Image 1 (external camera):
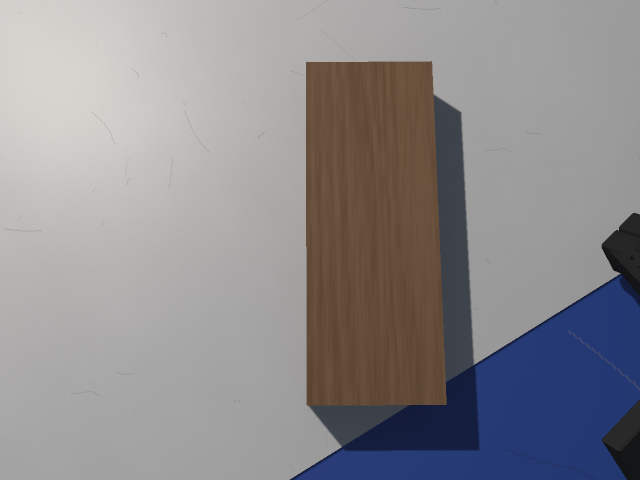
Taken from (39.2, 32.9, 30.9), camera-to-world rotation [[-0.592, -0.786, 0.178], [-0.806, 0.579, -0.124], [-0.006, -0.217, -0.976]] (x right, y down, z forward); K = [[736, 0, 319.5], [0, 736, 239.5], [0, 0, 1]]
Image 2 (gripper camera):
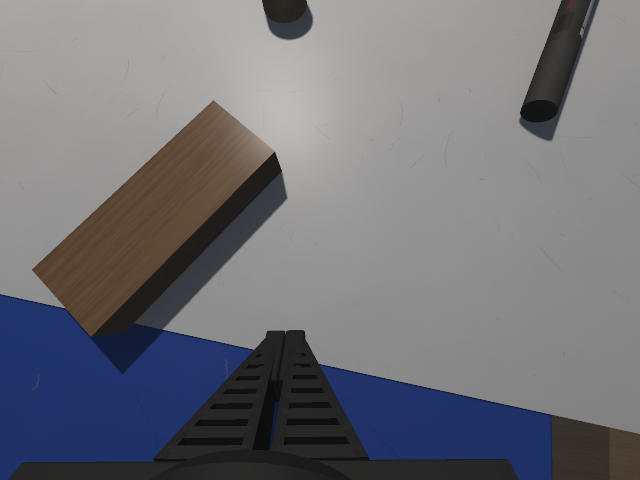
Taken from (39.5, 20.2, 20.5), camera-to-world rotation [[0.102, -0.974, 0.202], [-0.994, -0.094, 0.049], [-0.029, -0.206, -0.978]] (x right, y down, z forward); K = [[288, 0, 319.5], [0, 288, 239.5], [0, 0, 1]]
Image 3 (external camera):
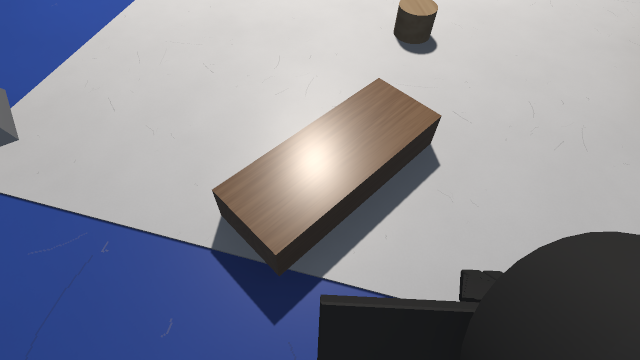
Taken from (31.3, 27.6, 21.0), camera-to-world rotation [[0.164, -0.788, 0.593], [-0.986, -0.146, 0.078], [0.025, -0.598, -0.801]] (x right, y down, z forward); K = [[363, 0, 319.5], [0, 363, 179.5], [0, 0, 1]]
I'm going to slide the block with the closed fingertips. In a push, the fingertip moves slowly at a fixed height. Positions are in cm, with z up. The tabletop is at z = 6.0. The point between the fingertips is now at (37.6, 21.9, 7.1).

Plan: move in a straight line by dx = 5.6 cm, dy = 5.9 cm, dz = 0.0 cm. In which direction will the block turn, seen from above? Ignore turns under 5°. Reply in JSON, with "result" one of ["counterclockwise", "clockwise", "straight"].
{"result": "counterclockwise"}

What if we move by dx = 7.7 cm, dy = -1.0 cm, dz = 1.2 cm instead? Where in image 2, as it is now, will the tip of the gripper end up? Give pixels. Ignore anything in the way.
(326, 168)

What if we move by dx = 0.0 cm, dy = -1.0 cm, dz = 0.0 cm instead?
(308, 343)

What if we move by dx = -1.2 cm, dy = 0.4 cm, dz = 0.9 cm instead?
(269, 373)

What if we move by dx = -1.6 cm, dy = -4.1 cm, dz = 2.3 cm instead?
(389, 410)
